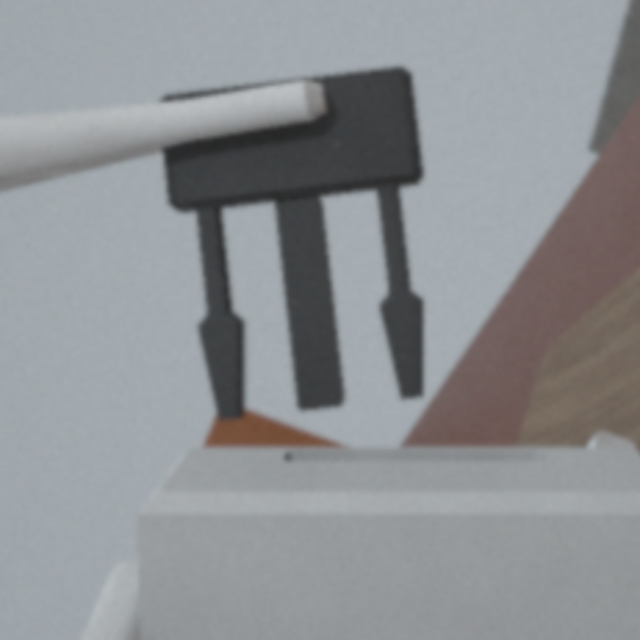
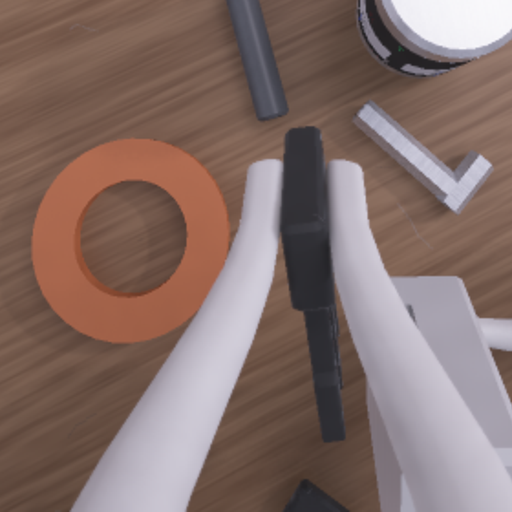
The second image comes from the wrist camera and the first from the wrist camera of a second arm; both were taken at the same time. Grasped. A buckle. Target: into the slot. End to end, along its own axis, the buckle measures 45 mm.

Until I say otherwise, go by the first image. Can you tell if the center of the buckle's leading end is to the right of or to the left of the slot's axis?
left
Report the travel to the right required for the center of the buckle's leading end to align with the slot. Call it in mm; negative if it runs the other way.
11.8
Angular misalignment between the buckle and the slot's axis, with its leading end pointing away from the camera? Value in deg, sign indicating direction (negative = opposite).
-8.1
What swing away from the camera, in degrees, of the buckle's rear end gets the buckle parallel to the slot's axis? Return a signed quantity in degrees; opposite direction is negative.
-8.1
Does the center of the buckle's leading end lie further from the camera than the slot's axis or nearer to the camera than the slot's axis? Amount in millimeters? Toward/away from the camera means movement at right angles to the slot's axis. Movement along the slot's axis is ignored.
further, 17.6 mm
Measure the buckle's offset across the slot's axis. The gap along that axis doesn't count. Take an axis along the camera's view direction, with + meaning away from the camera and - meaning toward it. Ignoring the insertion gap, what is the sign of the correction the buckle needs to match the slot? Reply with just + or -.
-
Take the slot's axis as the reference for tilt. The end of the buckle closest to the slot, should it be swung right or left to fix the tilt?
It should be swung left.
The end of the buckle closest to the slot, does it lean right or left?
It leans right.
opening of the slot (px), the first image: (414, 455)
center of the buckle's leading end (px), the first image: (322, 407)
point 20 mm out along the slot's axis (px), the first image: (414, 292)
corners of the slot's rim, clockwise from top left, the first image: (286, 450), (542, 450), (546, 461), (282, 461)
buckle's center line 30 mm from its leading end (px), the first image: (297, 189)
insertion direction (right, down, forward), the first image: [0.00, 1.00, 0.09]
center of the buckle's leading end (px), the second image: (331, 379)
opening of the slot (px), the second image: (411, 347)
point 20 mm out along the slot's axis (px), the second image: (414, 256)
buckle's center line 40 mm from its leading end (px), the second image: (305, 192)
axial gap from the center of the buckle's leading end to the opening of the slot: 2.0 mm
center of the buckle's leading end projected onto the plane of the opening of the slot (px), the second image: (331, 389)
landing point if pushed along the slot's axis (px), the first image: (322, 422)
